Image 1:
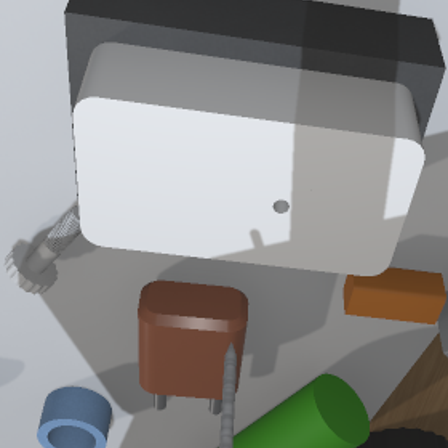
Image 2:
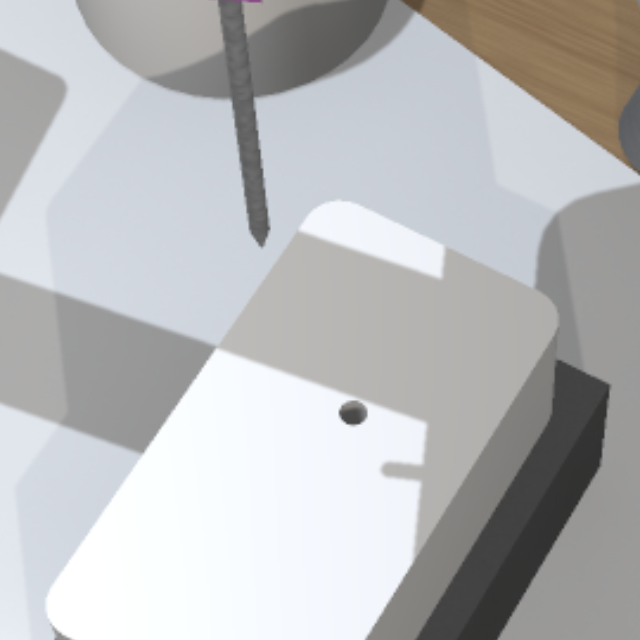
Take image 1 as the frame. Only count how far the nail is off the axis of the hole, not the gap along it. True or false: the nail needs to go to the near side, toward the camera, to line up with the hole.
False
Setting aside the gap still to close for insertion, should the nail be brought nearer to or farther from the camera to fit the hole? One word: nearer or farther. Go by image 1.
farther
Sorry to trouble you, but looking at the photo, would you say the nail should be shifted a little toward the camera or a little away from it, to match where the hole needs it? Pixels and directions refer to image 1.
away
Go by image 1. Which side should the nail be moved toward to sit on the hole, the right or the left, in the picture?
right
